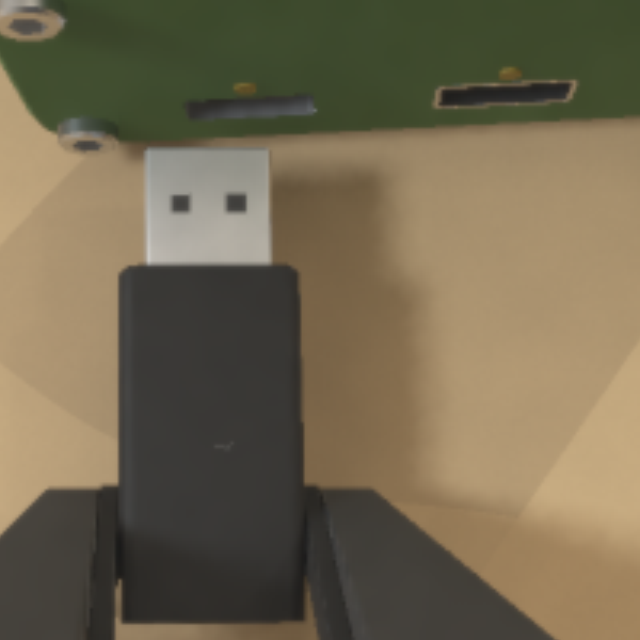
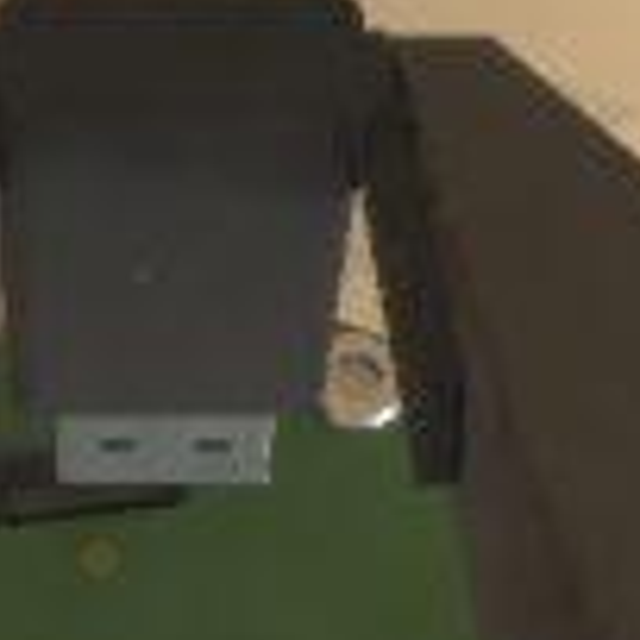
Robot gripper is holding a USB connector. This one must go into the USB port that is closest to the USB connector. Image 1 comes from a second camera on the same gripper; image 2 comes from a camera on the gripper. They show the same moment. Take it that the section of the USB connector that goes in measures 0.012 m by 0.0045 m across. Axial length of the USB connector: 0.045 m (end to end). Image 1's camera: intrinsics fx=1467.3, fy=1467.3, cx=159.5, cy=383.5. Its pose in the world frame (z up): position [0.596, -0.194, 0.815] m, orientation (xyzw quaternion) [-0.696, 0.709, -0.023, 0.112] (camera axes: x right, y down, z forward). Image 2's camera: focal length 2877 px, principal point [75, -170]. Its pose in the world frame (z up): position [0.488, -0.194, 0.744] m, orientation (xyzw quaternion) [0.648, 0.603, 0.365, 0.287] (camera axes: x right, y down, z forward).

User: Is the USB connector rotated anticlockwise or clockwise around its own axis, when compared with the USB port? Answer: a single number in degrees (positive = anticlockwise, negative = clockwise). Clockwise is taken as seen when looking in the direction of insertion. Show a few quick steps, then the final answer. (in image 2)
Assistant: Across its tip, its midline runs from [58, 447] to [264, 447]
Matched to the USB port, that would run from [58, 459] to [263, 434]
So it's rolled about 7° clockwise
So: -7
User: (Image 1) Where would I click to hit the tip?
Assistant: [206, 154]
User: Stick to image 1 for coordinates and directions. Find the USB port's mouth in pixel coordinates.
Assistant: [249, 107]
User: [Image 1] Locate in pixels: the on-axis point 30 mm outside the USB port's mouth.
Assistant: [255, 407]
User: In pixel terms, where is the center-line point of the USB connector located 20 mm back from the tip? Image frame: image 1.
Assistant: [209, 354]
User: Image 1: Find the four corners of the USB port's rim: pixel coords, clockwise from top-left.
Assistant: [182, 101], [313, 94], [314, 113], [188, 120]
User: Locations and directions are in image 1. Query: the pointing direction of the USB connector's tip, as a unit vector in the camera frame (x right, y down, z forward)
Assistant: [-0.01, -0.98, 0.19]
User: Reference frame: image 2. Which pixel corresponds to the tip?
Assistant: [161, 447]
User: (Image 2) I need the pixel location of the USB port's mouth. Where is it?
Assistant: [87, 475]
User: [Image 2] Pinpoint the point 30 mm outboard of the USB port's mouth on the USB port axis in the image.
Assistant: [86, 246]
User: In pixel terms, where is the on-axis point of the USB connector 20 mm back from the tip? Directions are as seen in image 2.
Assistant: [168, 295]
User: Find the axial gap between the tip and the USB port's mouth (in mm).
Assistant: 5.0
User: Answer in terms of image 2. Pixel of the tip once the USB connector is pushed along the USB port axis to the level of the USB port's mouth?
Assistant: [159, 480]
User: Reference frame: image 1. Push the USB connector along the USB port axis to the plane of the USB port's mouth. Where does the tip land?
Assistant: [206, 106]
